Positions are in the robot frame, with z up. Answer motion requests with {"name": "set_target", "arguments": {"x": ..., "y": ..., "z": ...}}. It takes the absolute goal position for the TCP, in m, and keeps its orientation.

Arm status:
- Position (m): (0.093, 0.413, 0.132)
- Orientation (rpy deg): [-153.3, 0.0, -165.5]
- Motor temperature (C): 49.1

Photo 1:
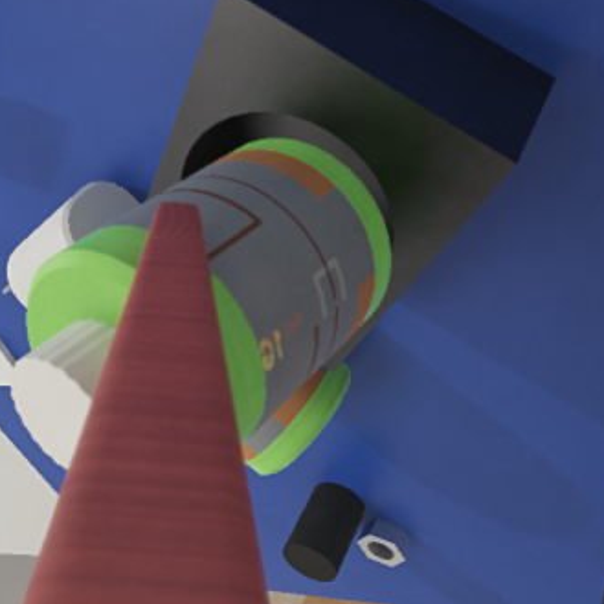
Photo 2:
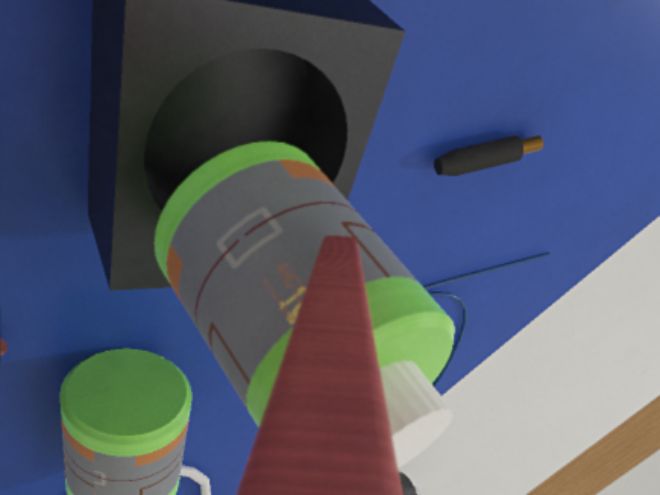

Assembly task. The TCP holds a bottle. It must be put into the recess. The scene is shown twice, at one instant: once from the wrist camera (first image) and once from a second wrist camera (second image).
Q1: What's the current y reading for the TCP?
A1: 0.413

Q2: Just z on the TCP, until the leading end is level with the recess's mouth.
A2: {"name": "set_target", "arguments": {"x": 0.093, "y": 0.413, "z": 0.119}}
